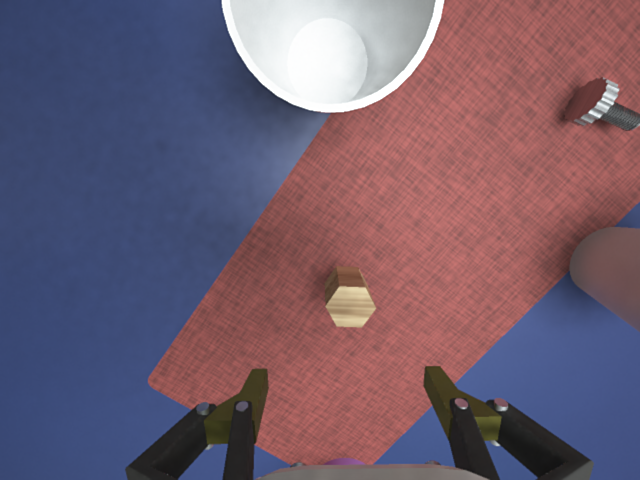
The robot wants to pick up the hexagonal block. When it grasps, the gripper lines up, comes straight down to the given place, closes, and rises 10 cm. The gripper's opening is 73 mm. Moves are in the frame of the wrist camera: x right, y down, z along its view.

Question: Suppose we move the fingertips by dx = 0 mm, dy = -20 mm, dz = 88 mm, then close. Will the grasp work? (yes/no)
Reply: yes

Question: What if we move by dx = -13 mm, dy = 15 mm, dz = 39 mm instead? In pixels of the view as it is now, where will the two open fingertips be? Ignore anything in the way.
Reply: (257, 373) and (379, 372)

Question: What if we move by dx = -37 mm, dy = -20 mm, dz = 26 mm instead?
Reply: (209, 321) and (340, 319)

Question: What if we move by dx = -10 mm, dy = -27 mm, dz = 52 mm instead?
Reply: (267, 298) and (380, 296)

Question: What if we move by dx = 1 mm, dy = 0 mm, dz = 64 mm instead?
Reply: (285, 335) and (392, 333)
